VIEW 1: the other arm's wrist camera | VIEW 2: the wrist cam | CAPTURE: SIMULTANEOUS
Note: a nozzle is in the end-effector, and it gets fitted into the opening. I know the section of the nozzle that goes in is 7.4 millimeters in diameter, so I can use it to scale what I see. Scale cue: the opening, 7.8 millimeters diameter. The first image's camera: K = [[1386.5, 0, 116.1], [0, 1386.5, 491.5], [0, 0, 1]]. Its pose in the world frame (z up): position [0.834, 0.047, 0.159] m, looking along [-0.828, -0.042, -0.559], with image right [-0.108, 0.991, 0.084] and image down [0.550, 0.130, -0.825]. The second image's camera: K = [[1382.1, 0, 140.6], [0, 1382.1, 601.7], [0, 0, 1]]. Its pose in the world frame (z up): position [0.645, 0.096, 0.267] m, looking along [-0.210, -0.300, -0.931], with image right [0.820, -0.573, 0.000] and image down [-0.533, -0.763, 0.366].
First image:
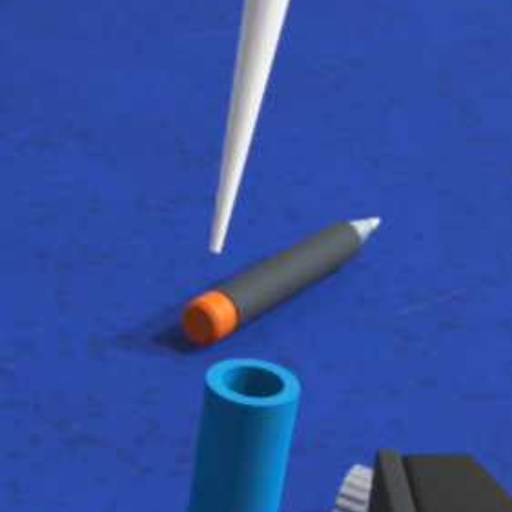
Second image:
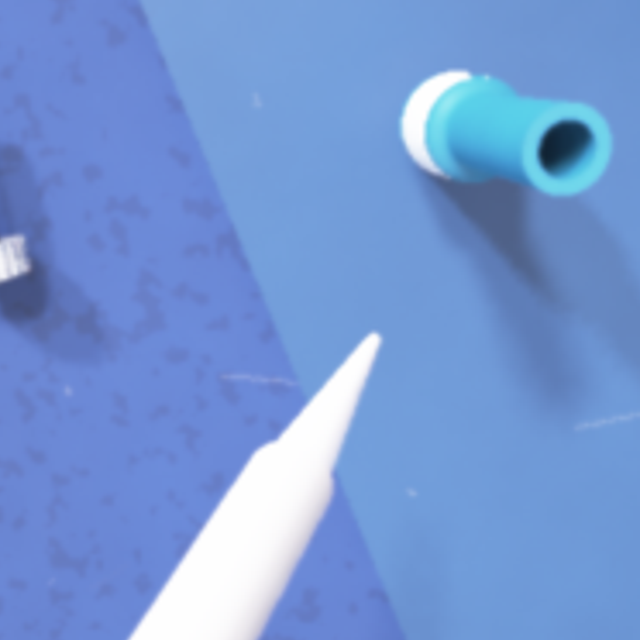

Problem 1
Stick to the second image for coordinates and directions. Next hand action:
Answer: Swing the nozzle's rear end 19° to the right and 8° toward the top of the picture, pivoting on its leading end. Move the nozzle 24.0 mm to the right and 24.8 mm toward the top of the picture. Then push it straight in.
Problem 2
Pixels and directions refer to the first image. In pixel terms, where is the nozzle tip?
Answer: [214, 251]
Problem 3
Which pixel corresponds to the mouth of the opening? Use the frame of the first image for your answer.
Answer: [253, 381]
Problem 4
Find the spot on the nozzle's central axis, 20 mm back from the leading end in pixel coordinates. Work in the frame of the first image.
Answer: [244, 107]
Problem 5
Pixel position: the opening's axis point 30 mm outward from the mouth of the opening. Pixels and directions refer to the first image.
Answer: [290, 144]
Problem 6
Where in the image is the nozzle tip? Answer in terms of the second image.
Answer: [374, 340]
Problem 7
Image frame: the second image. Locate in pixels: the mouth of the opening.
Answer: [566, 149]
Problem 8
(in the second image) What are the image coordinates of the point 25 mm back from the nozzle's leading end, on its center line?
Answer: [335, 405]
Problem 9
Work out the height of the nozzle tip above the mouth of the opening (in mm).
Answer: 1.5
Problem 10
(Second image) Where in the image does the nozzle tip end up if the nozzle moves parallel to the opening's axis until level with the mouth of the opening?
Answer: [372, 338]
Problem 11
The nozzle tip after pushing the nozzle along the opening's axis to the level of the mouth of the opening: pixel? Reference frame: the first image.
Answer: [213, 260]
